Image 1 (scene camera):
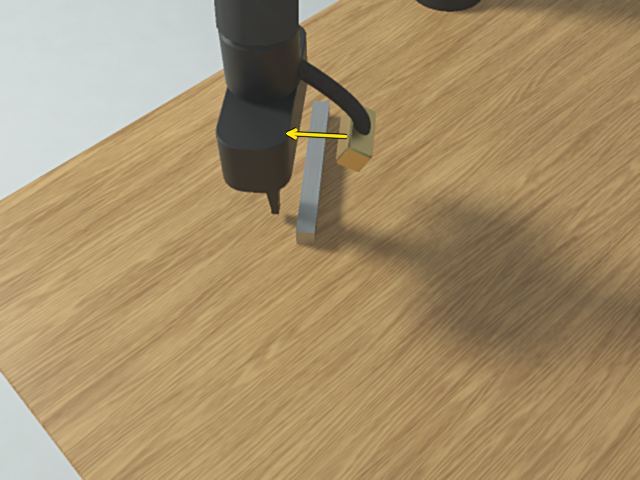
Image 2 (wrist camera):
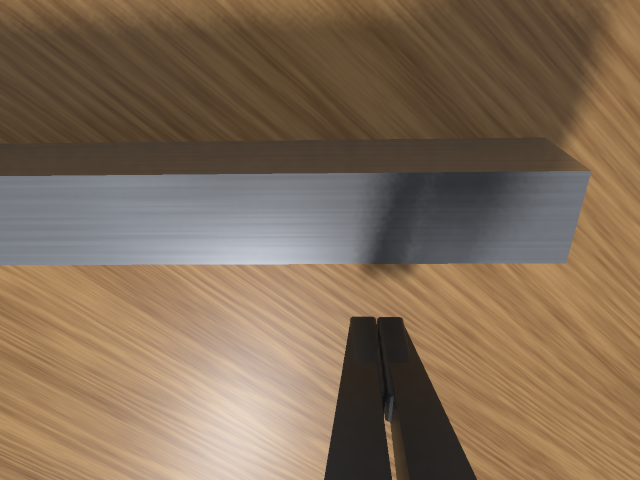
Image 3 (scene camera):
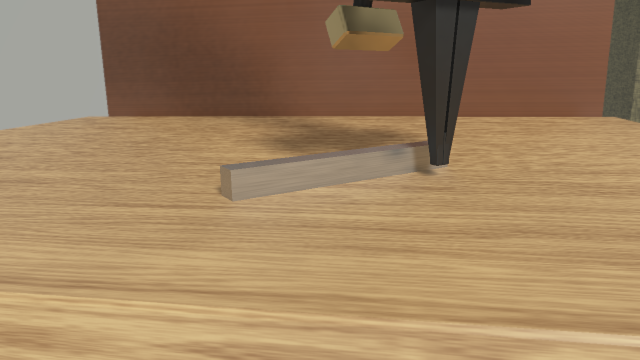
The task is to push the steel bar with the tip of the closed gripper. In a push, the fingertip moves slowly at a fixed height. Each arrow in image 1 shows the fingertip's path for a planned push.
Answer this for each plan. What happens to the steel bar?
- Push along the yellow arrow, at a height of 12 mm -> It slides, and turns counterclockwise by about 25° (seen from above).
